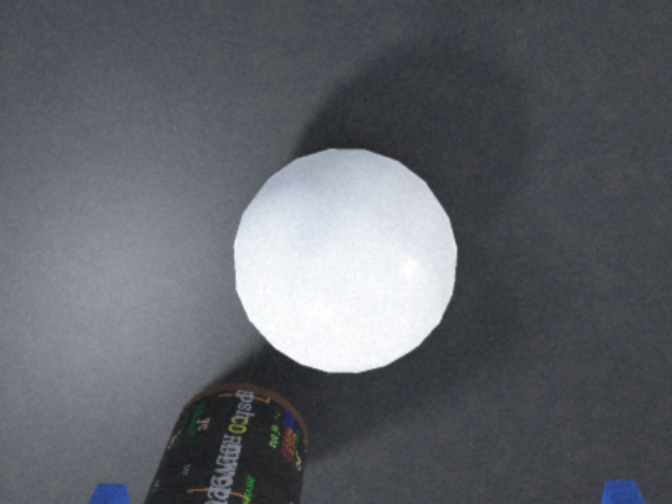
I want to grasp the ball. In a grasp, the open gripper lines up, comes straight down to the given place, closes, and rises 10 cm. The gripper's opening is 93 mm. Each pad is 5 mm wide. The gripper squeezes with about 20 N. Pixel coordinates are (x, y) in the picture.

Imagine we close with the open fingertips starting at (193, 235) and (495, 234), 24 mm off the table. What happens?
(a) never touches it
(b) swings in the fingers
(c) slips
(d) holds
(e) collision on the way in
d
